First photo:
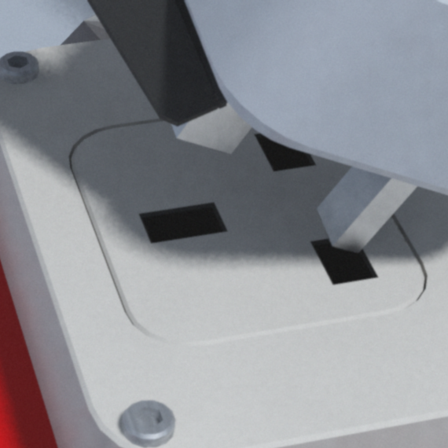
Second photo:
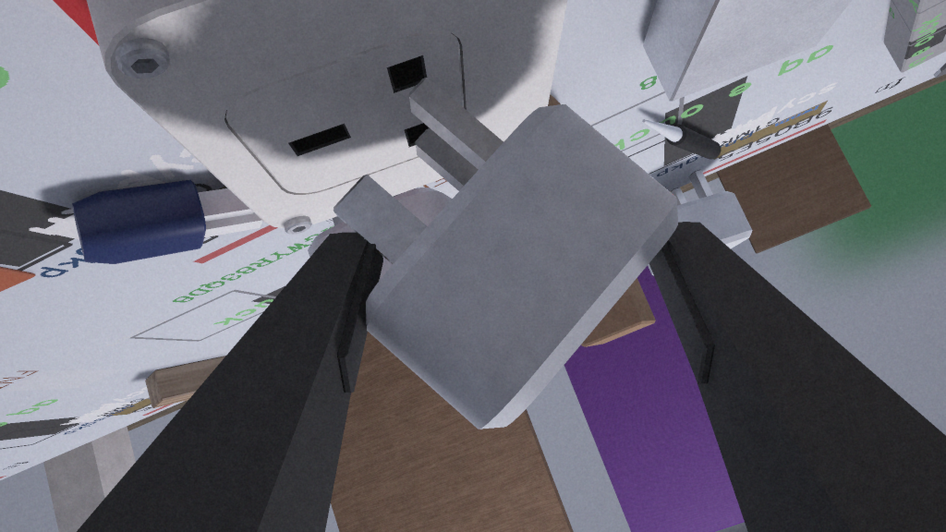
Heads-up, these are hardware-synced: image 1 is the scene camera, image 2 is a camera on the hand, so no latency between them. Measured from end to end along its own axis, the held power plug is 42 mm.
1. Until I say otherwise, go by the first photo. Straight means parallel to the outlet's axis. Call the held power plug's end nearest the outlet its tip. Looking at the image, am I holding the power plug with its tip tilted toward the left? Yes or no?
Yes
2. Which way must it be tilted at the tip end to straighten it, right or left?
right
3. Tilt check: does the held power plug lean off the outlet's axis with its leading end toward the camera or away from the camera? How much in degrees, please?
Toward, 5°
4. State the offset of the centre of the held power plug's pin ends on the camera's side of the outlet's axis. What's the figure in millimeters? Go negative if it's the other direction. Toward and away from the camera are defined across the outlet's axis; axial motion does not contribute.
-2.2
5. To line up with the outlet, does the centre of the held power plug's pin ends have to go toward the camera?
Yes
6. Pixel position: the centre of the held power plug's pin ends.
[247, 152]
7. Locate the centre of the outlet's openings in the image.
[240, 213]
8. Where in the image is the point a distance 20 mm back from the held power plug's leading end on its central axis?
[342, 32]
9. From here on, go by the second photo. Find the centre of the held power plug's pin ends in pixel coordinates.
[380, 160]
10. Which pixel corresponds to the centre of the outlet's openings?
[362, 125]
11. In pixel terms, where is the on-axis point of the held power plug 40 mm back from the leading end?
[566, 320]
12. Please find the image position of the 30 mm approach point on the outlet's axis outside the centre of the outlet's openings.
[421, 287]
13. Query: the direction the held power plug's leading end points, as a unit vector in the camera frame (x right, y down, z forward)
[-0.75, -0.65, 0.06]
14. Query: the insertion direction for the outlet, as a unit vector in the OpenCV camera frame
[-0.35, -0.91, 0.22]
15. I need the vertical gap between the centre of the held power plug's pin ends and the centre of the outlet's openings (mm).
7.9 mm
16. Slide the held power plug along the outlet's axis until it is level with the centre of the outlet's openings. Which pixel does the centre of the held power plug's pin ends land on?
[365, 118]
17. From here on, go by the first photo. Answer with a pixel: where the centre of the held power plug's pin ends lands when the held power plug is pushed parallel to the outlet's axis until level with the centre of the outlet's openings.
[242, 202]
